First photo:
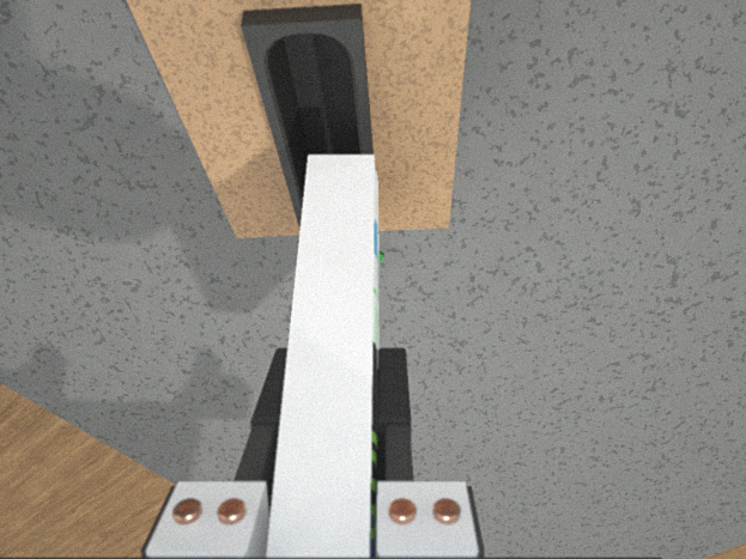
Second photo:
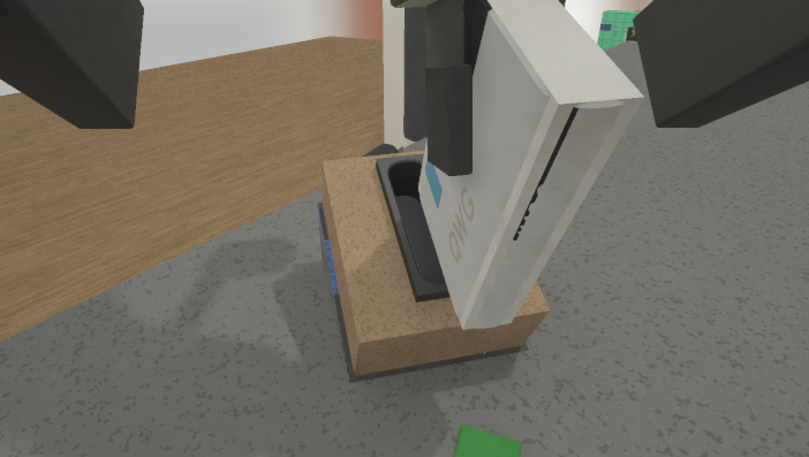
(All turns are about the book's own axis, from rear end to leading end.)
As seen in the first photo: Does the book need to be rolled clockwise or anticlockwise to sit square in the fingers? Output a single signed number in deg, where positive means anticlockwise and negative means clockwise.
0
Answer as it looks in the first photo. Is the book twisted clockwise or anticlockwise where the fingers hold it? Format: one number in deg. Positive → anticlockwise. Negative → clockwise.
0
